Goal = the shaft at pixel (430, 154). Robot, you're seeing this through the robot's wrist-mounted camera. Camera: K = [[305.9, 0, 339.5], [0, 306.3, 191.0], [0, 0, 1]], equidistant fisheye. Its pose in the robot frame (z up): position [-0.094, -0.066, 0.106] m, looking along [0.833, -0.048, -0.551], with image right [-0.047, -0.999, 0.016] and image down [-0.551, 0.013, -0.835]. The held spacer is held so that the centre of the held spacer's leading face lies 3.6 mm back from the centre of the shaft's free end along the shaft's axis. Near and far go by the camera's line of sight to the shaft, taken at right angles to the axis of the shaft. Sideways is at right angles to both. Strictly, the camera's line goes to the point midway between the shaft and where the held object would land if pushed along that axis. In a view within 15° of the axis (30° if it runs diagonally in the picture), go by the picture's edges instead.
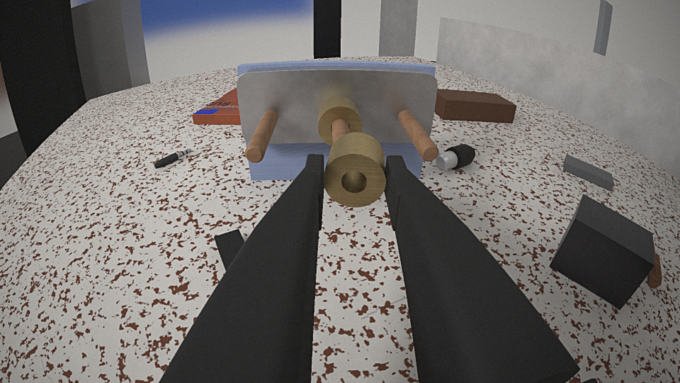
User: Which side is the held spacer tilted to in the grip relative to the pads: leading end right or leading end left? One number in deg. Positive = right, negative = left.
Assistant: 6

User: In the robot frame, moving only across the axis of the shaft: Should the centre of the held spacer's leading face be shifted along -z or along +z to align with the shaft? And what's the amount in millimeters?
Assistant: 0 mm

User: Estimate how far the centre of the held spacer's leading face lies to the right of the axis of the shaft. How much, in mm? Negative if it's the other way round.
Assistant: -29

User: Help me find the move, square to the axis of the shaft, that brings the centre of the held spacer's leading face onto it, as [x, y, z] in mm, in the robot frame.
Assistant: [0.0, -32.7, 0.0]

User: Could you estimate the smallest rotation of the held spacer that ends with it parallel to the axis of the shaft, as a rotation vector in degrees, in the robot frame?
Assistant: [0, 1, 8]

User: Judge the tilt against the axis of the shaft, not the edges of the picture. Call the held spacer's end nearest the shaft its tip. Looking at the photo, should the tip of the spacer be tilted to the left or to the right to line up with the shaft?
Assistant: To the left.

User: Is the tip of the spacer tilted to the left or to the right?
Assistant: The tip is tilted to the right.

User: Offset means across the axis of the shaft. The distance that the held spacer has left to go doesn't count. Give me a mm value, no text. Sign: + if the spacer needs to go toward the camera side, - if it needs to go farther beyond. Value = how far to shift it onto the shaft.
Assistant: -15

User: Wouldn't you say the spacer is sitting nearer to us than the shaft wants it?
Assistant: Yes

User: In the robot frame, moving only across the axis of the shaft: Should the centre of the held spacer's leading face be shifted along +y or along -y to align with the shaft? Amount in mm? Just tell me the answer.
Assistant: 33 mm -y

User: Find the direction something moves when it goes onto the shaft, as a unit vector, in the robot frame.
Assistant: [1.00, 0.00, 0.00]

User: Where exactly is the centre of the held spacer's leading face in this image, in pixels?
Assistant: (356, 157)

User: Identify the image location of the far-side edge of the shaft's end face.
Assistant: (432, 159)

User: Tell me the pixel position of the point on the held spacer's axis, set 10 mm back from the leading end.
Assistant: (355, 169)

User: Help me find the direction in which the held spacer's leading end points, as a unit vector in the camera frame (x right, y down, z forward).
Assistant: [0.10, -0.56, 0.82]

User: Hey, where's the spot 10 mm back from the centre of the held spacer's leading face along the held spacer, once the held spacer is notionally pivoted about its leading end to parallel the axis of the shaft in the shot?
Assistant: (359, 169)

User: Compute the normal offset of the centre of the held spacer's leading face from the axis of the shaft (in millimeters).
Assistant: 33
